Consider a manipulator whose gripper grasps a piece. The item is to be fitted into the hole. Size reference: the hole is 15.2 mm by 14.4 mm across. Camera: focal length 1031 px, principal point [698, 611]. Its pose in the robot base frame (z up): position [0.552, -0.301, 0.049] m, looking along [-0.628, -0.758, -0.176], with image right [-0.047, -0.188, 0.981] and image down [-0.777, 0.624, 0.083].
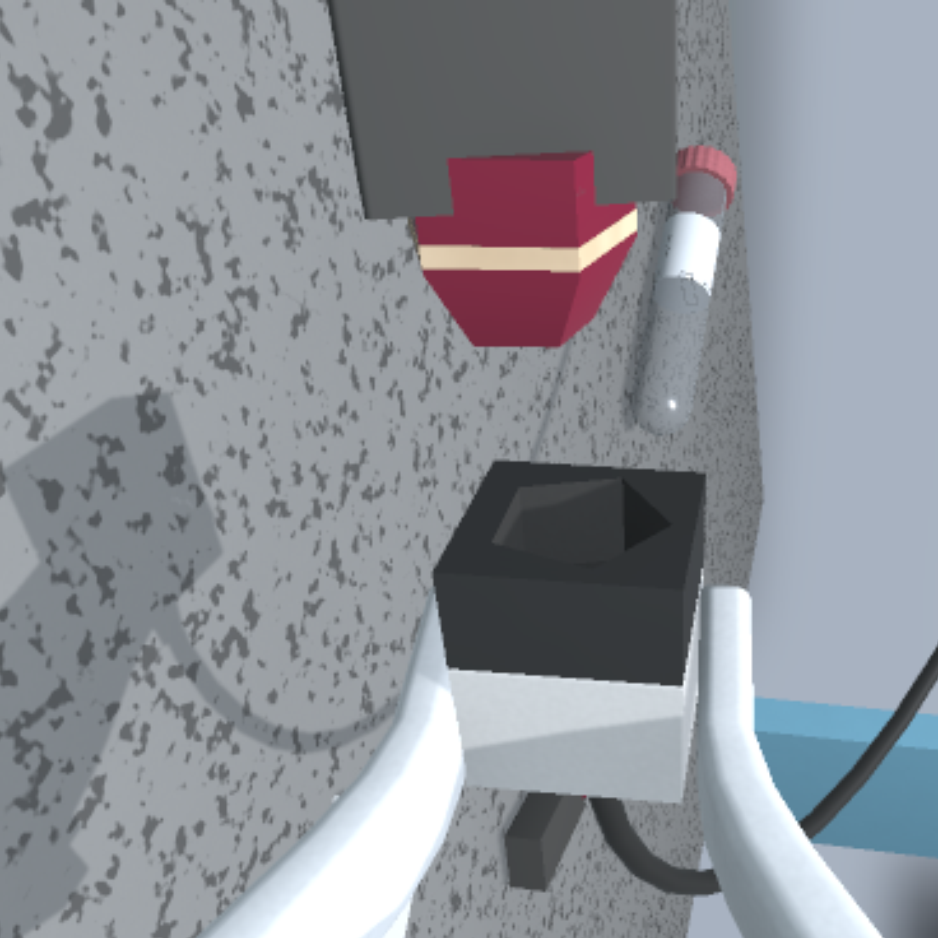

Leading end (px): [524, 325]
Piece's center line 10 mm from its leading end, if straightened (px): [511, 166]
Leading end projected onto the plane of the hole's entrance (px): [546, 578]
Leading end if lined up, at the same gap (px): [566, 281]
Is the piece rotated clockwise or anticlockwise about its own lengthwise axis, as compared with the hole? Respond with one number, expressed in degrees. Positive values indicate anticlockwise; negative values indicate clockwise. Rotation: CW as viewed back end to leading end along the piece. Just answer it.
+23
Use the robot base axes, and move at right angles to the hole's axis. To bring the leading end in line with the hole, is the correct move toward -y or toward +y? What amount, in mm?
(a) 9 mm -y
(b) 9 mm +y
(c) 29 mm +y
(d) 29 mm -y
a
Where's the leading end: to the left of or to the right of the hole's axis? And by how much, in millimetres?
3 mm left
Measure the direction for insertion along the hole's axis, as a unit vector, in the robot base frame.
[-1.00, 0.06, -0.05]
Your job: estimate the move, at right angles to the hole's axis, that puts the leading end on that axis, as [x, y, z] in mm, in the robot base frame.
[-0.6, -9.3, 0.0]
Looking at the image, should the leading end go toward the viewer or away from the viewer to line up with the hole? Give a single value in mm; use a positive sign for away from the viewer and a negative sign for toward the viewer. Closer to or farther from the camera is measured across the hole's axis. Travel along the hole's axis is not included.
+9
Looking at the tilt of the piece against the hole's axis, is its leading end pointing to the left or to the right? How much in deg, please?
0°
